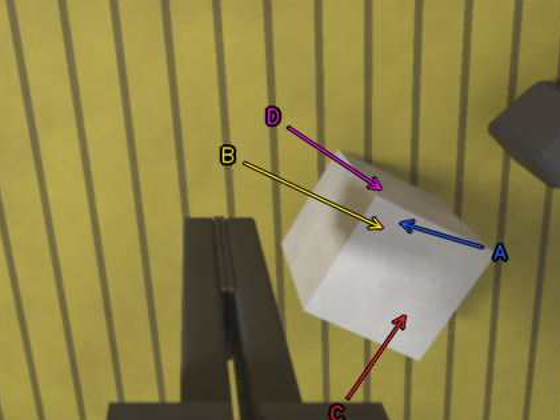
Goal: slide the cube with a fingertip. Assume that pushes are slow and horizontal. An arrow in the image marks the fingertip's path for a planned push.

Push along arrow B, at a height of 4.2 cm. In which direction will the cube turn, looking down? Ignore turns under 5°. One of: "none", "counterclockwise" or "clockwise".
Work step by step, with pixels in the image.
The push goes from [244, 163] to [381, 227].
In the image, it goes mostly right.
The center of mass is at [375, 248]. Projected to the push's height, it's at [384, 261].
The push's line passes above the center of mass.
Pushing right, above the center of mass, turns it clockwise.
Answer: clockwise
